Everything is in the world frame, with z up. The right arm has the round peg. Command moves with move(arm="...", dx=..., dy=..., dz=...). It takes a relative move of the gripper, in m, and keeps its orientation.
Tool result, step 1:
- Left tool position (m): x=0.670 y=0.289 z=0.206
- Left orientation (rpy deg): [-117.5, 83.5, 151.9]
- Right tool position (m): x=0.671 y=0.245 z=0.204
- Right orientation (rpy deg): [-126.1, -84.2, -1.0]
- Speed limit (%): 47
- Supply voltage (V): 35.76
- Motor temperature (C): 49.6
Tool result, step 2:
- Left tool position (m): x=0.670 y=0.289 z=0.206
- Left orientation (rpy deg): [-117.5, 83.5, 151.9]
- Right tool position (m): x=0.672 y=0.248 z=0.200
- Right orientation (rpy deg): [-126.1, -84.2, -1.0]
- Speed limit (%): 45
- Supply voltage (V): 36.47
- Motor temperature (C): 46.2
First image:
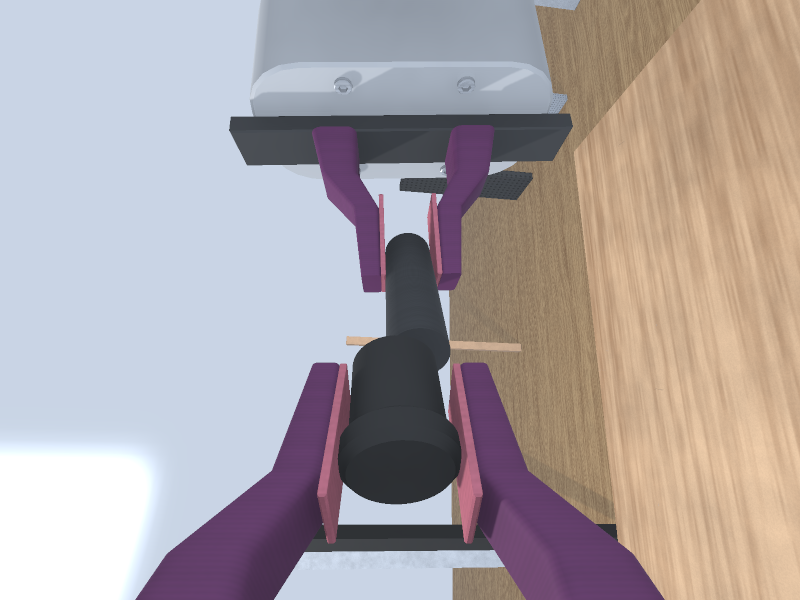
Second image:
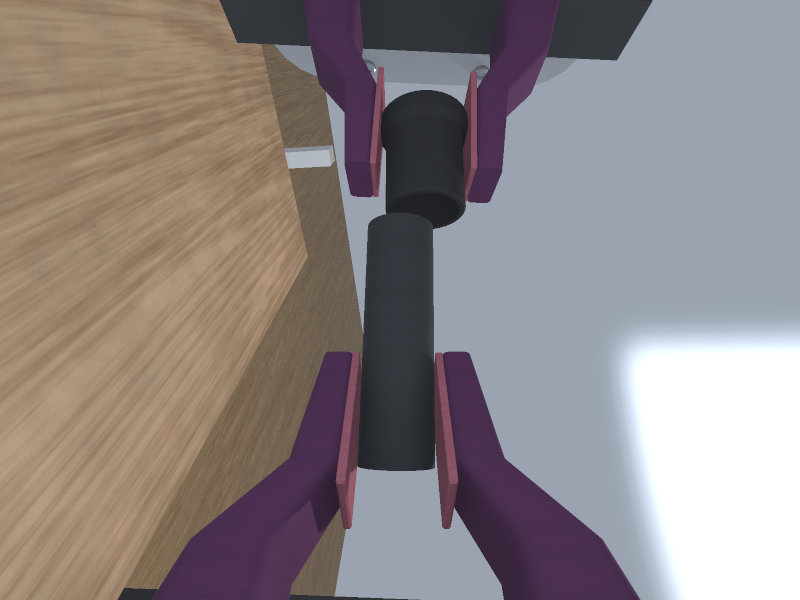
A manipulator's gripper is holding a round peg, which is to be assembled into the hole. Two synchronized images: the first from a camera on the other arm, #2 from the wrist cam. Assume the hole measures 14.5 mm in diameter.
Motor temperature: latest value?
46.2 C
